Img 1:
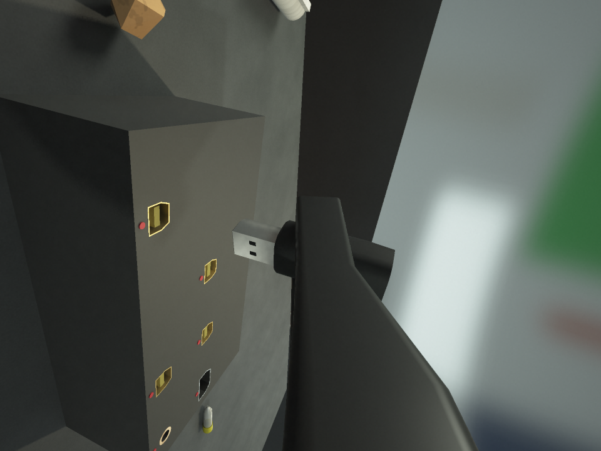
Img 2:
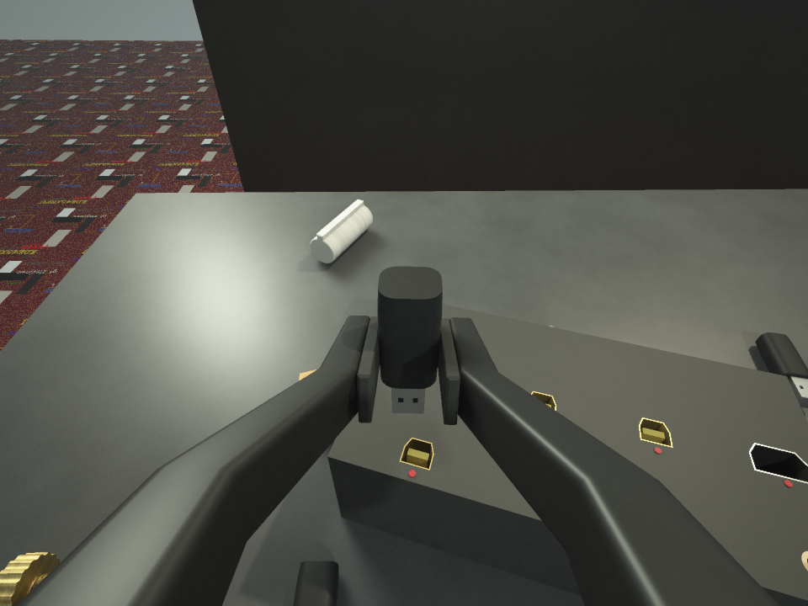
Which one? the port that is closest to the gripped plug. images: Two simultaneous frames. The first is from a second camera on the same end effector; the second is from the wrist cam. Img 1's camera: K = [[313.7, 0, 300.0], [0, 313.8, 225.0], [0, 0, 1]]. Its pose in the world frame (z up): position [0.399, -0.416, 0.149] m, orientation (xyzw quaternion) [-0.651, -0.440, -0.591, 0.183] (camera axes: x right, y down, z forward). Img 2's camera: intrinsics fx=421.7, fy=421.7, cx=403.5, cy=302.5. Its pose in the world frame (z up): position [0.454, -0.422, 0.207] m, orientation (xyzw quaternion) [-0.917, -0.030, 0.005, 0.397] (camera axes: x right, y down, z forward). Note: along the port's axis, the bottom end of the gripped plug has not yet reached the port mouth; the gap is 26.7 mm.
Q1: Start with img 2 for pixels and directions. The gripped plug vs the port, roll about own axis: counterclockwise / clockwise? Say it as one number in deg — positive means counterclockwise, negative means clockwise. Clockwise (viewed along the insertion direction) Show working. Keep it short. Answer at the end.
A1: Across its tip, its midline runs from [392, 401] to [423, 402]
Matched to the port, that would run from [393, 398] to [423, 405]
So it's rolled about 15° counterclockwise
Answer: 15
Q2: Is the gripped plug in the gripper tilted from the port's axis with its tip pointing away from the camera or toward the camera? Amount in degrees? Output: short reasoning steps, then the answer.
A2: Tip at [408, 401]
30 mm back along its center line: [409, 316]
If it were straight, that would be at [410, 320]
The difference has a component of 3.7 px away from the camera
At about 3.39 px/mm, that's 3.7 / 3.39 = 1.1 mm
Its rear end leans asin(1.1 / 30) = 2° that way, so its tip points toward the camera
Answer: toward, 2 degrees
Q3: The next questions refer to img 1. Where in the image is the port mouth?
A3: [159, 217]
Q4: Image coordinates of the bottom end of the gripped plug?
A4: [239, 234]
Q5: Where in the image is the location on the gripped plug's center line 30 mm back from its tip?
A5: [349, 265]
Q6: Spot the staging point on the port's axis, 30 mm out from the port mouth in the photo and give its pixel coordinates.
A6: [250, 247]
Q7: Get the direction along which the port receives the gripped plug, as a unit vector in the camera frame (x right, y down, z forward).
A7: [-0.93, -0.28, 0.24]
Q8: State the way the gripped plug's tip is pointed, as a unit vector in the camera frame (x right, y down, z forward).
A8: [-0.94, -0.25, 0.21]
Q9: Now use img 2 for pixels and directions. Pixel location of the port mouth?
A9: [418, 452]
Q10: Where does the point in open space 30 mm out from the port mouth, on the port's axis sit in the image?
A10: [422, 395]
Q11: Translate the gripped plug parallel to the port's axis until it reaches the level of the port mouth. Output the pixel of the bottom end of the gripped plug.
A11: [406, 452]
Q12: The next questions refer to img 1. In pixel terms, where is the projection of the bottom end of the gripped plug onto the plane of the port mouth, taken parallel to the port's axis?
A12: [156, 207]
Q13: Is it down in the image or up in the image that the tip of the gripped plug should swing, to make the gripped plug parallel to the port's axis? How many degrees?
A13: up, 2 degrees
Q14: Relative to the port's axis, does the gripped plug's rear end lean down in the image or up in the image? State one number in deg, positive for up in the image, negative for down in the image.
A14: 2
